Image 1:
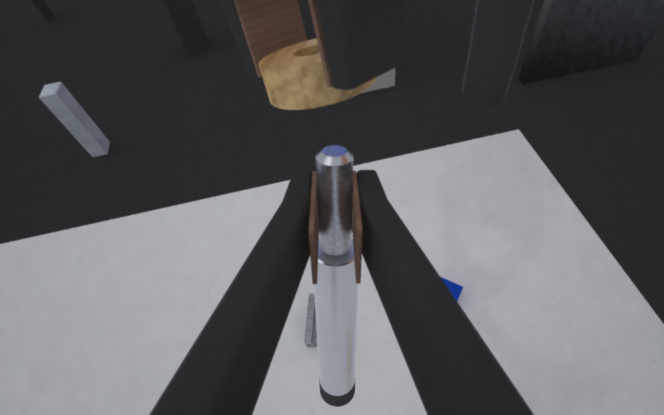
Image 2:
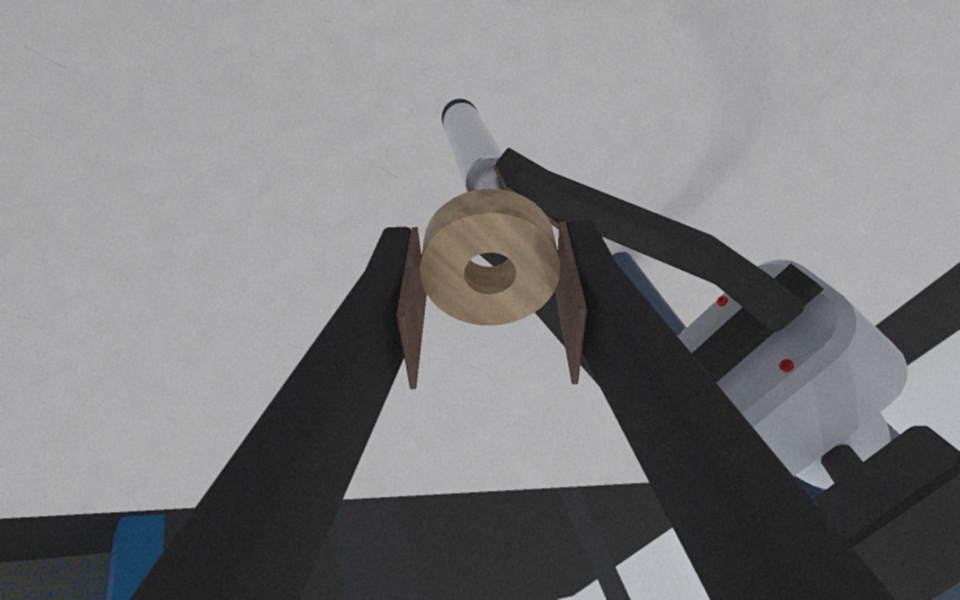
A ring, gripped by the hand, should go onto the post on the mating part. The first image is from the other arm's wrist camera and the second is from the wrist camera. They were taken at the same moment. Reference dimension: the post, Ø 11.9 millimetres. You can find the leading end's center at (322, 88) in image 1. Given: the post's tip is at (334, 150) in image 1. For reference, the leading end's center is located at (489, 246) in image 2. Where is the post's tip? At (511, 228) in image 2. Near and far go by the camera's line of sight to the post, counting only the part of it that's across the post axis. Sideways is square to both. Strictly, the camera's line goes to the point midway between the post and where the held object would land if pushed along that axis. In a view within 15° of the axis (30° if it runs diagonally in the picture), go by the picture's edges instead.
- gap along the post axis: 17 mm
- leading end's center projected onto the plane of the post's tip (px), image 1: (324, 138)
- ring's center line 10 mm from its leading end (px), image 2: (489, 270)
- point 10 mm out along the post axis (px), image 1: (333, 120)
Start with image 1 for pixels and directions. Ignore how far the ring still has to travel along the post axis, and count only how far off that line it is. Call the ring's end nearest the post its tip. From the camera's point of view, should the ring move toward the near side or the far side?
Toward the near side.
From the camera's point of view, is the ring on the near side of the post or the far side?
The far side.
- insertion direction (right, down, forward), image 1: [0.01, 0.82, 0.57]
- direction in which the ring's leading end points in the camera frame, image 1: [0.21, 0.81, 0.55]
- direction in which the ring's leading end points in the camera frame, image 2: [-0.01, -0.63, 0.78]
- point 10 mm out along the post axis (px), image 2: (518, 243)
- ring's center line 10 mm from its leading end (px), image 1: (314, 54)
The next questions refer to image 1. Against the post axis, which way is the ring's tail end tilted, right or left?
left
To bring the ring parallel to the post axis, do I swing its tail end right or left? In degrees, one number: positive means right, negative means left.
+11
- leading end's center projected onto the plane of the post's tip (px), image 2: (479, 220)
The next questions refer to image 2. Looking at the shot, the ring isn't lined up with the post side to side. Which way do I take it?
Right
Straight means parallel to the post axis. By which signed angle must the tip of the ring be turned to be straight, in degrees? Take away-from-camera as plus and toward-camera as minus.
+5°
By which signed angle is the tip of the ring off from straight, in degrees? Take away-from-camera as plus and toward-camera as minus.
-5°
